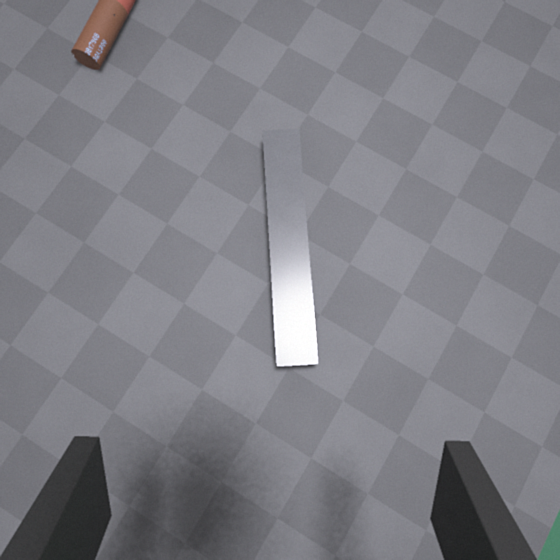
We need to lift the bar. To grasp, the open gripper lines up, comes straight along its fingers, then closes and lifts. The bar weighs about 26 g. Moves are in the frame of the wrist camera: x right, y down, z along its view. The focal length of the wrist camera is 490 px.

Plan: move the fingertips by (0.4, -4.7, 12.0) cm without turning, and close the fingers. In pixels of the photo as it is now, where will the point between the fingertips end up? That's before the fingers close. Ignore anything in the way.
(285, 275)

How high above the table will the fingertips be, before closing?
2.1 cm

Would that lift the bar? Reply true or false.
false
